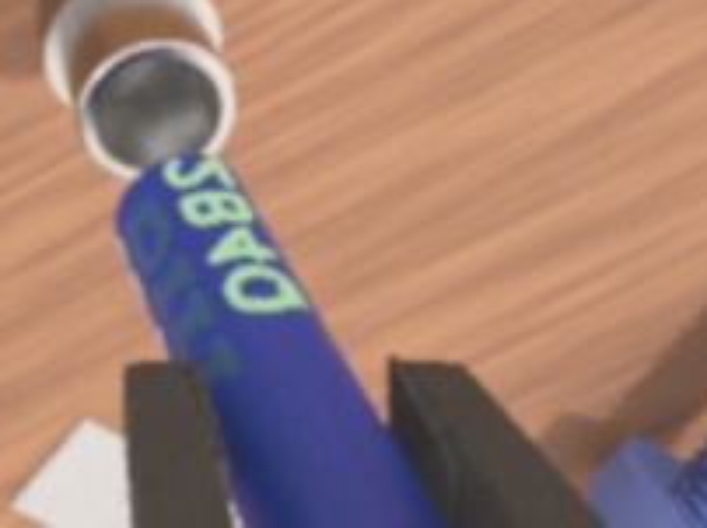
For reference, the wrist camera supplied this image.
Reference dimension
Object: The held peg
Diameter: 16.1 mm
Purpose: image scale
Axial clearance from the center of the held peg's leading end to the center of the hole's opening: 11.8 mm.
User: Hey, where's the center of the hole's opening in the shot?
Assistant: [158, 114]

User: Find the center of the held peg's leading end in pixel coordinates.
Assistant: [178, 210]

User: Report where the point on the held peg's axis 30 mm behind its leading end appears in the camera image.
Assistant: [288, 425]

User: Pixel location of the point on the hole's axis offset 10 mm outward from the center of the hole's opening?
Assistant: [177, 165]

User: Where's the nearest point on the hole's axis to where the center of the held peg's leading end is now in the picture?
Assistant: [181, 175]

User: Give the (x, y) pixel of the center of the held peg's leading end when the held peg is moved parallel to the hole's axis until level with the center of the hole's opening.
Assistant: [156, 148]

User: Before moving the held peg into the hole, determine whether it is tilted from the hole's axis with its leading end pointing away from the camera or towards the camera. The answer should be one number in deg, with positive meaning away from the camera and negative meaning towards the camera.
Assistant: -4

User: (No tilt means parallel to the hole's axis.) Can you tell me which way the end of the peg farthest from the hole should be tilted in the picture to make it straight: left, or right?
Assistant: Left

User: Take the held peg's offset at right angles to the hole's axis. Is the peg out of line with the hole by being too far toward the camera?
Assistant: No

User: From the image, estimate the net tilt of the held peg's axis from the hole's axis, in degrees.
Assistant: 7°
